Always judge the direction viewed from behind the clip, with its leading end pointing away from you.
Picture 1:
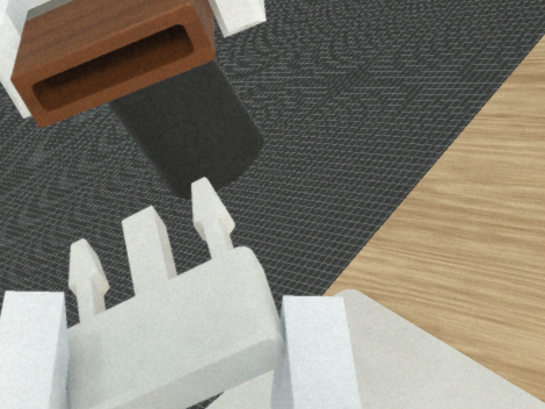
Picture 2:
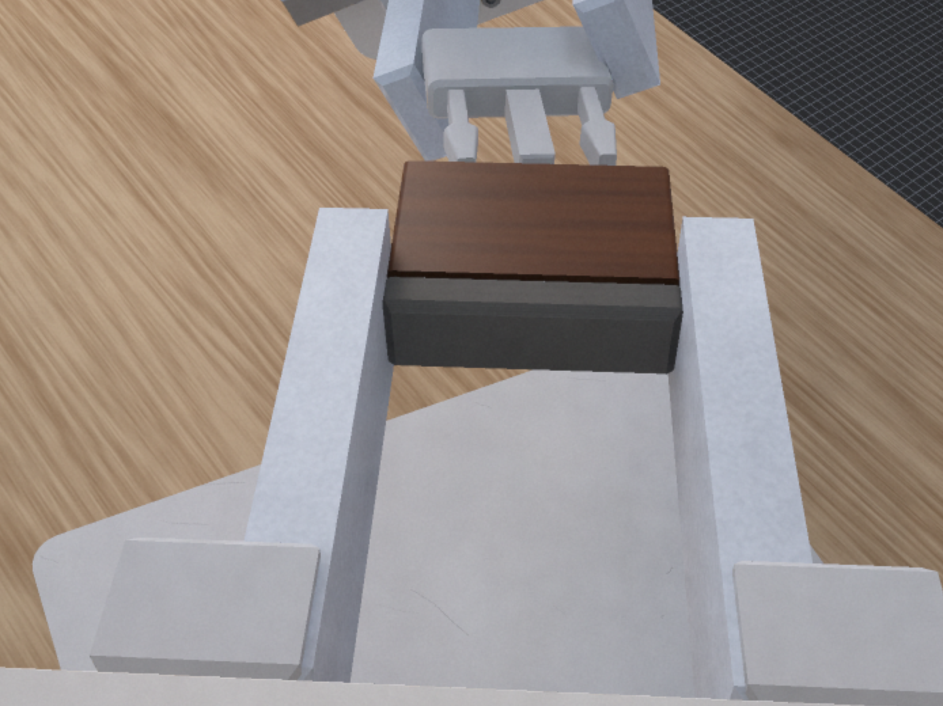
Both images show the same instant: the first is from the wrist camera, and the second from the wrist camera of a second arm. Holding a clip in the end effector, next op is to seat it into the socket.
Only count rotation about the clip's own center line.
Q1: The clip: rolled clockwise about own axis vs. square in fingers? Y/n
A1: no
